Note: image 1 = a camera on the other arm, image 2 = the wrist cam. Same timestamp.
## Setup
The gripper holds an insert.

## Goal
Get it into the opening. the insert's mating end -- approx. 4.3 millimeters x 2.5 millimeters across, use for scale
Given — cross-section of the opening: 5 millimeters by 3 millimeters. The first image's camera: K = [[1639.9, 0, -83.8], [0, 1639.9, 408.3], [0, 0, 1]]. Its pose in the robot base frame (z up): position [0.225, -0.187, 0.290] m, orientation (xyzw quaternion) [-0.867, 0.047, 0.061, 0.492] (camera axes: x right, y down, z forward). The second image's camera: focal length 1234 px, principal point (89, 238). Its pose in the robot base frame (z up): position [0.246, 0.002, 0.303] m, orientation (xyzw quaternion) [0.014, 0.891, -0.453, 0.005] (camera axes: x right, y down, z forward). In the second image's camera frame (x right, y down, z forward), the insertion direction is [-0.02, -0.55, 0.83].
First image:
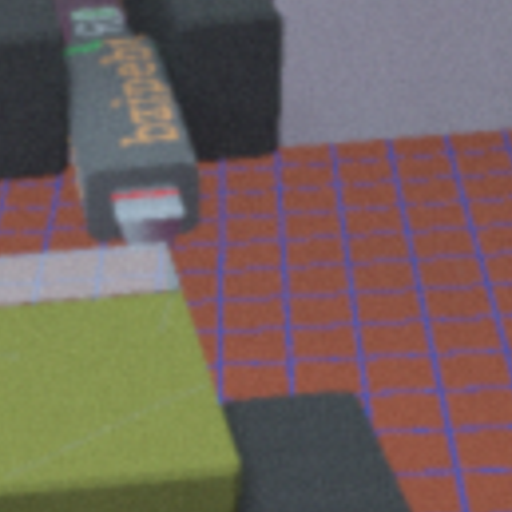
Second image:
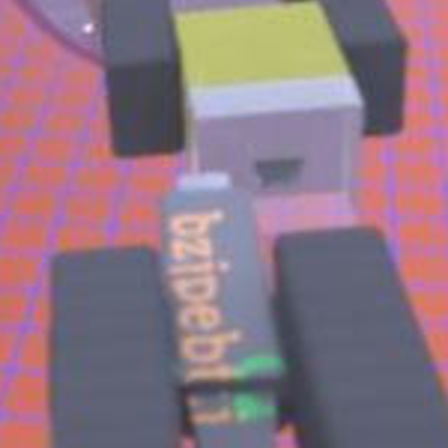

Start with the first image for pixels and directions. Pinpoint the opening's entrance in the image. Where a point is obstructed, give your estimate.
(46, 344)

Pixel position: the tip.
(151, 234)

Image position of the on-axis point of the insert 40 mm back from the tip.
(95, 24)

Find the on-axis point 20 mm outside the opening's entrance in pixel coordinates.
(21, 205)

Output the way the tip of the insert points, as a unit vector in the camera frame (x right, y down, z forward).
[0.00, 0.54, -0.84]

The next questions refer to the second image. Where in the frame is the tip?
(202, 185)

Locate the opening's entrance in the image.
(279, 173)

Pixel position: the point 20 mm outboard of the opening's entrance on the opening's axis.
(315, 300)

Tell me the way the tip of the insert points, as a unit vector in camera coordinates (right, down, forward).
[0.01, -0.56, 0.83]

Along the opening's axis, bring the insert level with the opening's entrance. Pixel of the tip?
(195, 147)

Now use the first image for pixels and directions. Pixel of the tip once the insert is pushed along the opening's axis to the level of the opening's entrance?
(167, 285)

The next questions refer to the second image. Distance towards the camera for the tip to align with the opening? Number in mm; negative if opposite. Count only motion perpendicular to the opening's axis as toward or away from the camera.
-4.9

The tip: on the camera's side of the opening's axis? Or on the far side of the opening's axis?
camera's side

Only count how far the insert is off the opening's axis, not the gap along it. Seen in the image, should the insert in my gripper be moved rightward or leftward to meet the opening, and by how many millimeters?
Rightward, 6.9 mm

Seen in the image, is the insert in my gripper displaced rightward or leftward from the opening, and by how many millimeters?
Leftward, 6.9 mm

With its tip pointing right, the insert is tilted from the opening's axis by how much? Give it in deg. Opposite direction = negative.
2
